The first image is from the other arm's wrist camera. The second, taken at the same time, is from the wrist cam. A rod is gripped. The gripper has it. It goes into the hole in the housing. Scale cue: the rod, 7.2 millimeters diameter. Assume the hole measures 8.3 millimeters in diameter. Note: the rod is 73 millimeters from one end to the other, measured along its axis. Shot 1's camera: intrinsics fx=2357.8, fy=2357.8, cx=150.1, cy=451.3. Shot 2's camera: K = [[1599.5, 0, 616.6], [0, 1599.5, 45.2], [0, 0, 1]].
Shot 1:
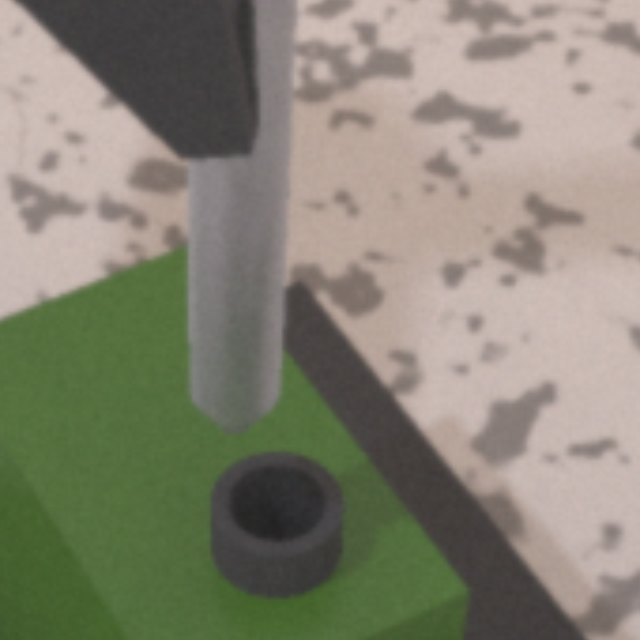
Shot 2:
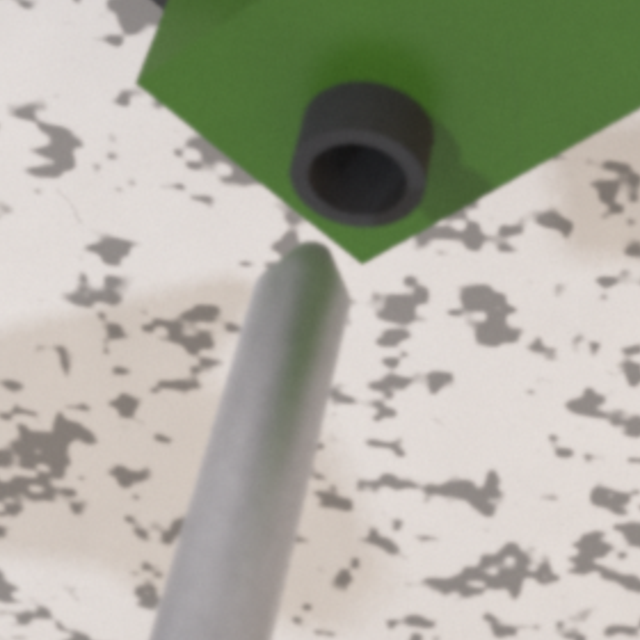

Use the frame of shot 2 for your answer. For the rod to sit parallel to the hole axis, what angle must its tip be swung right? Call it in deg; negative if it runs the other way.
-1
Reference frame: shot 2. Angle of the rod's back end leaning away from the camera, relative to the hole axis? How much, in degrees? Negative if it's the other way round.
2
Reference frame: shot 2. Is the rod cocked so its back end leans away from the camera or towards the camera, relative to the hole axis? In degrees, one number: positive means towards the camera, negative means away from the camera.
-2
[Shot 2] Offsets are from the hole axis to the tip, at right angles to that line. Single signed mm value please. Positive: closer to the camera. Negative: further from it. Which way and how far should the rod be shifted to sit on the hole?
-3.0
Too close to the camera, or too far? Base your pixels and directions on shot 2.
Too close.
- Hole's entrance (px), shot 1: (276, 502)
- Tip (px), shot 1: (234, 420)
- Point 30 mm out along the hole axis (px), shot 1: (280, 252)
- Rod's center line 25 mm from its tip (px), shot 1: (238, 205)
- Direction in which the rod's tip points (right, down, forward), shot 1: [0.02, 0.61, 0.79]
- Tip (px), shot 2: (313, 252)
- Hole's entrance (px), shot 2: (357, 179)
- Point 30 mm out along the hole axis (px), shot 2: (291, 485)
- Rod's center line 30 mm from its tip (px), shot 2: (217, 615)
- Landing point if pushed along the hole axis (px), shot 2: (338, 149)
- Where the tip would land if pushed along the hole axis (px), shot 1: (234, 509)
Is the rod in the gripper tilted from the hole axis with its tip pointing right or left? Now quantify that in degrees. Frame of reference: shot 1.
Left, 1 deg
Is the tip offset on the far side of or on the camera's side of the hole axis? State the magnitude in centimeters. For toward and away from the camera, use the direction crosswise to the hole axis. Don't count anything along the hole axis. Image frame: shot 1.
Camera's side, 0.07 cm
